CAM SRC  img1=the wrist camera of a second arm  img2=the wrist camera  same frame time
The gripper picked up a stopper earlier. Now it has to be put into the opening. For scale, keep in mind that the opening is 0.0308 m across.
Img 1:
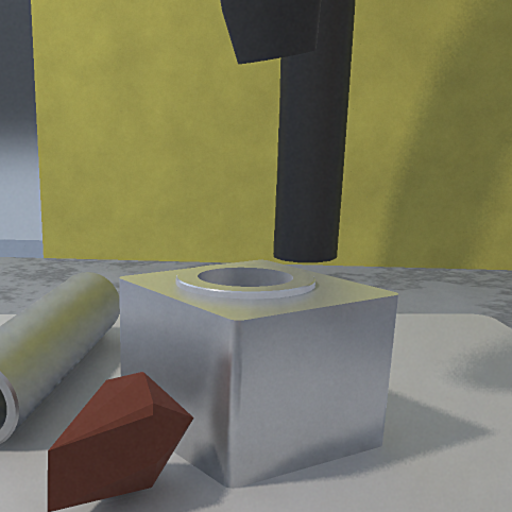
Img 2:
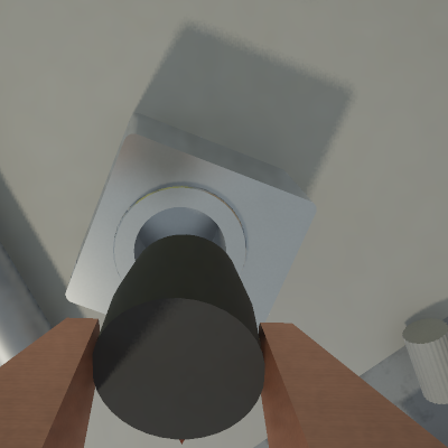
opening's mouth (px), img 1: (245, 276)
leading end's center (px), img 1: (276, 56)
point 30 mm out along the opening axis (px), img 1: (248, 181)
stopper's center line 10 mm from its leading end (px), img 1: (273, 22)
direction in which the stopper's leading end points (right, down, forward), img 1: [0.17, 0.90, 0.39]
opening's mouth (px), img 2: (180, 251)
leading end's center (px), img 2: (184, 281)
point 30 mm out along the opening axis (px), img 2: (184, 286)
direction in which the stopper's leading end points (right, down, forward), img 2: [0.06, -0.38, 0.92]
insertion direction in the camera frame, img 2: [-0.02, -0.23, 0.97]
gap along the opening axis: 66.4 mm
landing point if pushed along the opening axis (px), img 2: (175, 203)
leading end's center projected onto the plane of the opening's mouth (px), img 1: (266, 268)
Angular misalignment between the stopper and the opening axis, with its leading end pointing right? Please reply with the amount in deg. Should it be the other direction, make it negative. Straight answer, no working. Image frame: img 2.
6
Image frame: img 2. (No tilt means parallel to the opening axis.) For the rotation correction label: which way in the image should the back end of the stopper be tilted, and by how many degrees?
Right, 6°
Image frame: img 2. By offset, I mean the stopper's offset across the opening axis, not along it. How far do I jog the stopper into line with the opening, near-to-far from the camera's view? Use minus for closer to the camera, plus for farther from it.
+16.6 mm
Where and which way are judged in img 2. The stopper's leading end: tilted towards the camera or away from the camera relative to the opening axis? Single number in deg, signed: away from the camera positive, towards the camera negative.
-9
